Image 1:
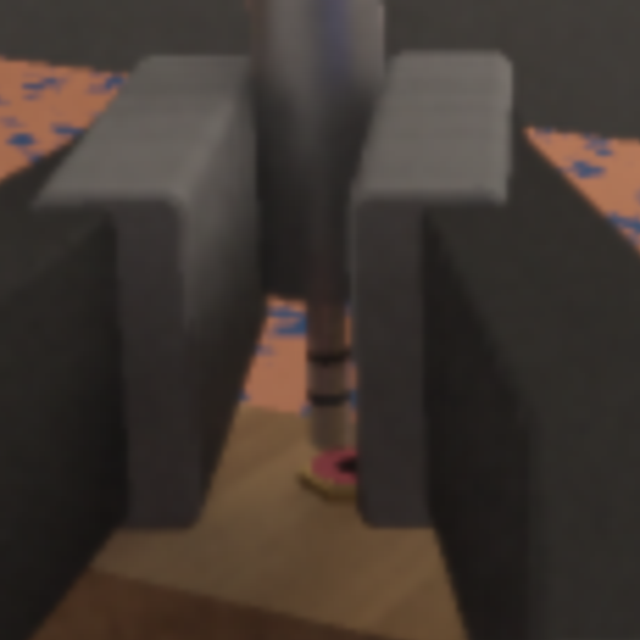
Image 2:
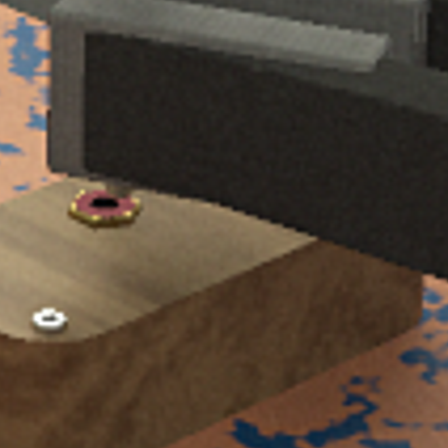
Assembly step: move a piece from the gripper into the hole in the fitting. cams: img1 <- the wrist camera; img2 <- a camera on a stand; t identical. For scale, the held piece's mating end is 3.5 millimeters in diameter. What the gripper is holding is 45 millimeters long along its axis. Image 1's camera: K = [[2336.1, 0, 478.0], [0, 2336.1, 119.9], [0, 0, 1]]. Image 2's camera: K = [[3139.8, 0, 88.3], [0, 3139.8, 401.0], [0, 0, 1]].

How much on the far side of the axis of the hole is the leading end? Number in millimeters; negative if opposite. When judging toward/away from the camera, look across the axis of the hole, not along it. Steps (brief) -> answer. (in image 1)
Image 1: leading end at [330, 447], hole at [358, 466]
Image 2: leading end at [119, 195], hole at [104, 203]
Let g be the gap along the axis, d the offset away from image 1's camera, and s the offset to the right in image 1
s ≈ -2.3 mm
In image 1 it looks 1.5 mm out along the axis: 0.93 g + 0.38 d = 1.5
In image 2 it looks 1.9 mm across the axis (right is positive): -0.96 d + 0.28 s = 1.9
Solving: g = 2.7 mm, d = -2.7 mm
Final answer: -2.7
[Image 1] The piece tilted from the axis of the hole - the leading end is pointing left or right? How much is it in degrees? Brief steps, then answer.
Leading end at [330, 447]
30 mm back along its center line: [318, 91]
If it were straight, that would be at [331, 91]
The difference has a component of 12.4 px left
At about 12.68 px/mm, that's 12.4 / 12.68 = 1.0 mm
Its top leans asin(1.0 / 30) = 2° that way, so its leading end points right
Final answer: Right, 2°
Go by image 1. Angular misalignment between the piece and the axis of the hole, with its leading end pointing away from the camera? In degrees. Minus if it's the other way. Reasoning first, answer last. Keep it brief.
If it were straight, the piece would be seen about 68° from end-on
It's seen about 69° from end-on
Its top leans 69 - 68 = 1° away from the camera, so its leading end points toward the camera
Final answer: -1
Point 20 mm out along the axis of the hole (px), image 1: [359, 236]
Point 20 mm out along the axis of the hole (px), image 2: [108, 66]
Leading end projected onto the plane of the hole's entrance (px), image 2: [118, 213]
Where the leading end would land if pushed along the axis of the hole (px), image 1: [330, 478]
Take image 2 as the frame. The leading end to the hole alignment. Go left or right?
Left
